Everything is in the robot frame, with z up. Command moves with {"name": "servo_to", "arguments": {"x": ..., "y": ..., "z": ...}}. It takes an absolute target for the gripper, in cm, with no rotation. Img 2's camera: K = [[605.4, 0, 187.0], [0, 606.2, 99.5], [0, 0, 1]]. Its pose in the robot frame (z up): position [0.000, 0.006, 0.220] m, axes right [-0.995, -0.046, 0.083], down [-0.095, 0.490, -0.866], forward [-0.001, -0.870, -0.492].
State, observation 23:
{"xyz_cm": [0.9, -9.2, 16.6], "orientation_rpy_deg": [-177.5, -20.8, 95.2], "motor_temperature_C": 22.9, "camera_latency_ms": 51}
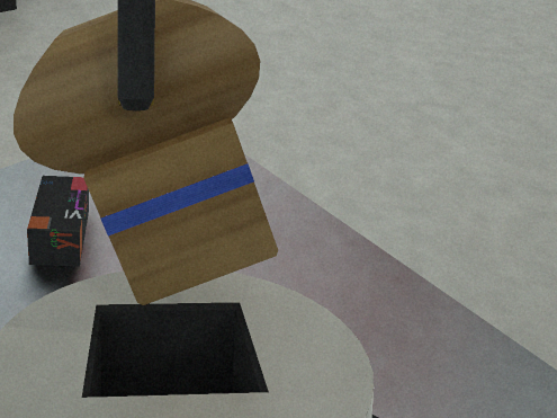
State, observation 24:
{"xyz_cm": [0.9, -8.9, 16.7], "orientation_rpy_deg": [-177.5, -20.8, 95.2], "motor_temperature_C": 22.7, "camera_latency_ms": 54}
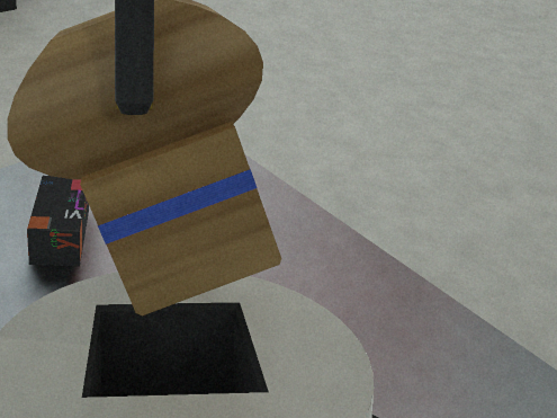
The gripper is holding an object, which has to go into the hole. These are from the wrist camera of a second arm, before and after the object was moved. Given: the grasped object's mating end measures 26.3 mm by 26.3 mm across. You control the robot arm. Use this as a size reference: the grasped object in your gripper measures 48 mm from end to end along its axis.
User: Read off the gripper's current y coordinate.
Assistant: -8.9 cm

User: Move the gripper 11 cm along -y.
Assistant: {"name": "servo_to", "arguments": {"x": 0.9, "y": -19.9, "z": 16.7}}

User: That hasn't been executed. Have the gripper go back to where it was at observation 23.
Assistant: {"name": "servo_to", "arguments": {"x": 0.9, "y": -9.2, "z": 16.6}}

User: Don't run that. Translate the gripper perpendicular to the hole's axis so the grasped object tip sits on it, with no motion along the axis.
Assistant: {"name": "servo_to", "arguments": {"x": 1.4, "y": -7.9, "z": 17.0}}
